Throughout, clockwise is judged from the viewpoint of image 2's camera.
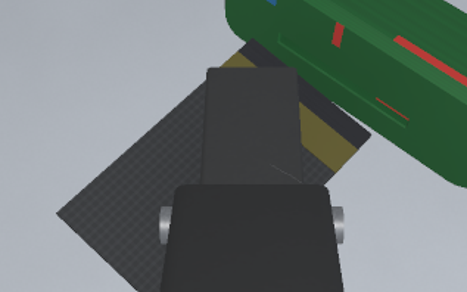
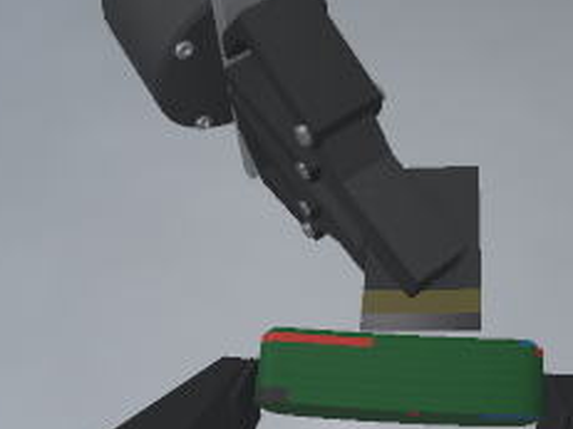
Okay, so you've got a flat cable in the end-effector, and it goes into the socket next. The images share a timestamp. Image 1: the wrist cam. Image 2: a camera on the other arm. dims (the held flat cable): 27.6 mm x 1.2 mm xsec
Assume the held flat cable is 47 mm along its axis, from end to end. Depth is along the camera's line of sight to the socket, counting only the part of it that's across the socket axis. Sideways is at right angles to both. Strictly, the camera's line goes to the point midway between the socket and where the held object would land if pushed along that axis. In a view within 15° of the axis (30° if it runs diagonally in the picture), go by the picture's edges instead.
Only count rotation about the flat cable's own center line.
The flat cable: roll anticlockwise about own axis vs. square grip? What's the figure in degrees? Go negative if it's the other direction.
+14
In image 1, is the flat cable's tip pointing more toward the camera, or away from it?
Away
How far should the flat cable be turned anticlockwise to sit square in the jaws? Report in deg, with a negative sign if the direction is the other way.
-14
